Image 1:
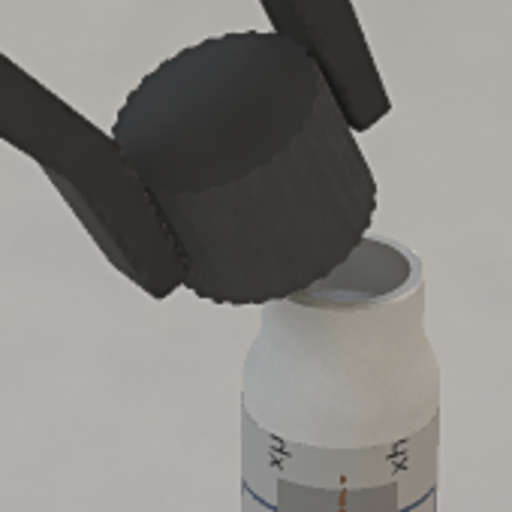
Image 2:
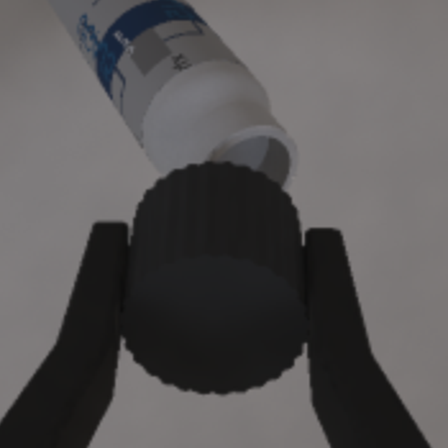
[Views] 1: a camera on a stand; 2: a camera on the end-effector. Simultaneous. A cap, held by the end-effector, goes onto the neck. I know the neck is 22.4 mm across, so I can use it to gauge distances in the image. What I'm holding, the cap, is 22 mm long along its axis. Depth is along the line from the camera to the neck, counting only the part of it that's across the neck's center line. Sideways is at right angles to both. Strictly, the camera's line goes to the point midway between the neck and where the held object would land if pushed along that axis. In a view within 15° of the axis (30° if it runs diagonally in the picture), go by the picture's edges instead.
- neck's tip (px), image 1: (343, 267)
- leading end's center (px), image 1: (274, 223)
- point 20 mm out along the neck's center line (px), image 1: (346, 137)
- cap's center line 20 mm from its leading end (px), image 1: (219, 120)
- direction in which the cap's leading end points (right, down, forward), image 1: [0.36, 0.68, 0.64]
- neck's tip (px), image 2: (248, 177)
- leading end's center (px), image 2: (216, 228)
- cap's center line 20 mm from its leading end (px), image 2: (214, 318)
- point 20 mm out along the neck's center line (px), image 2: (301, 246)
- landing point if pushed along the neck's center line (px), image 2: (193, 193)
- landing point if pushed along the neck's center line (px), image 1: (273, 290)
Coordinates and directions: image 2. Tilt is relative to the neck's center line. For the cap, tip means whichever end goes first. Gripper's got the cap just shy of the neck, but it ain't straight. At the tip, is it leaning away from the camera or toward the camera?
Away
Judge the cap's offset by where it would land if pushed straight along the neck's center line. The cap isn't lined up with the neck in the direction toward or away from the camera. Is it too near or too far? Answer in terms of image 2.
Too near
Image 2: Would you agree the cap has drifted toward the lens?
Yes
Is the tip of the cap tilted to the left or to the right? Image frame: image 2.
The tip is tilted to the right.
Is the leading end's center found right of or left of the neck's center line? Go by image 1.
left
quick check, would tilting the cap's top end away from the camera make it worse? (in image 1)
no
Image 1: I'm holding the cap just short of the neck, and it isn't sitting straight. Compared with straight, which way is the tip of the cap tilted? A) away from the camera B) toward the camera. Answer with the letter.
A
